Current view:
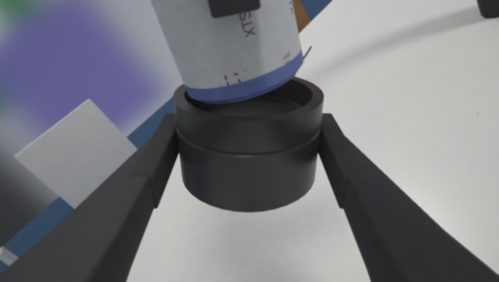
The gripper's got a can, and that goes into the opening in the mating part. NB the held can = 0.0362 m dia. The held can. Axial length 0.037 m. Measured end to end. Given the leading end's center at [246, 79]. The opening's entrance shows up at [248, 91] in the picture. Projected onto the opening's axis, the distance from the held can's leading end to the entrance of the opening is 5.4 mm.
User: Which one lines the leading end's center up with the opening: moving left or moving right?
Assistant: Right

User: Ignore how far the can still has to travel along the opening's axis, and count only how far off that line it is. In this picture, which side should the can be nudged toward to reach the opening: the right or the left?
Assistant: It should be nudged toward the right.

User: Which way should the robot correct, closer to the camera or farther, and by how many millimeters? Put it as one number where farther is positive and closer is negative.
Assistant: +4 mm

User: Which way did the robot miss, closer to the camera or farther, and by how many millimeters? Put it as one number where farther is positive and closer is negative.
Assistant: -4 mm

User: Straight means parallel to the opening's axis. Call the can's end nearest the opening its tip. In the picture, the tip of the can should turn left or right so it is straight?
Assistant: left

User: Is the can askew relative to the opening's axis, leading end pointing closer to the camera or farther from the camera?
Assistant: Farther

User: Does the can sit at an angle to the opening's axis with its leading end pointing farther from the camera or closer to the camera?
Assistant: Farther

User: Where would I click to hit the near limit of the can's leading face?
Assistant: [246, 99]

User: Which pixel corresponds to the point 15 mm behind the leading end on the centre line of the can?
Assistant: [231, 30]

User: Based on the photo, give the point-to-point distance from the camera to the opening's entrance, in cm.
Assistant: 10.7 cm

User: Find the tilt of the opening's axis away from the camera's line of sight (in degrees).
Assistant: 71°

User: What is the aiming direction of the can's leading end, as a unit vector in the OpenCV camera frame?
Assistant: [0.27, 0.84, 0.47]

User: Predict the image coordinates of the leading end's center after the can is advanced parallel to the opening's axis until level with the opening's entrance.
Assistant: [246, 95]
